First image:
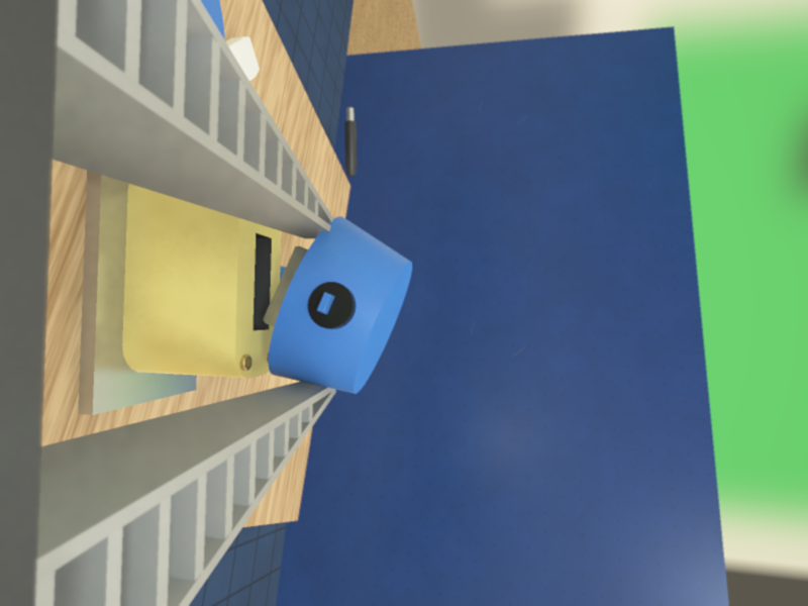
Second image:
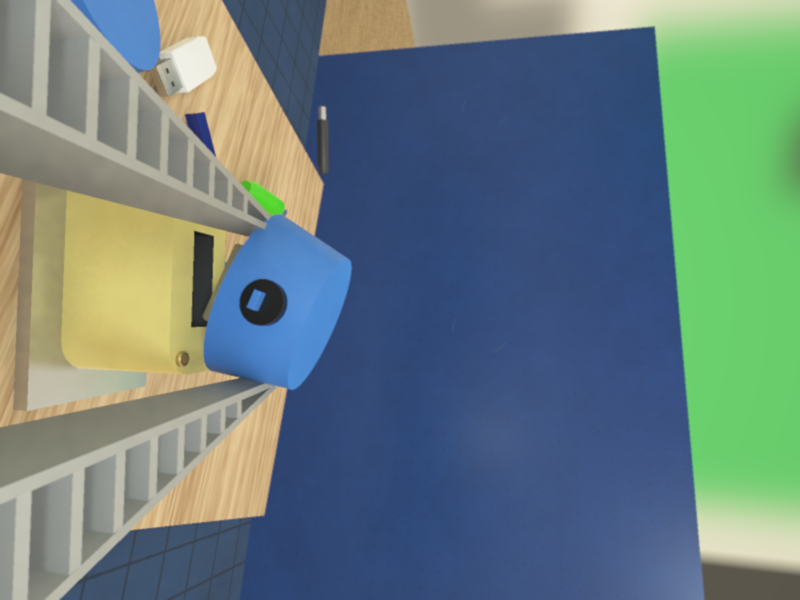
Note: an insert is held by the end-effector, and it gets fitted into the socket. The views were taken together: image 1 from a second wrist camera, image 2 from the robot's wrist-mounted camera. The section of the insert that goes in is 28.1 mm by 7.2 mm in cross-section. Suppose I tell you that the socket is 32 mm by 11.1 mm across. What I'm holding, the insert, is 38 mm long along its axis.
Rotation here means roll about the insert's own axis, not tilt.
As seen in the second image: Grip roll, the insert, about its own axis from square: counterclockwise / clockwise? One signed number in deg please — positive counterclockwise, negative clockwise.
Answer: -6
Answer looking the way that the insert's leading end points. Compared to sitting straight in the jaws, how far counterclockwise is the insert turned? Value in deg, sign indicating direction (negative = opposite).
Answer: -6
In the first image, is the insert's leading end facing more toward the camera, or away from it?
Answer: Away
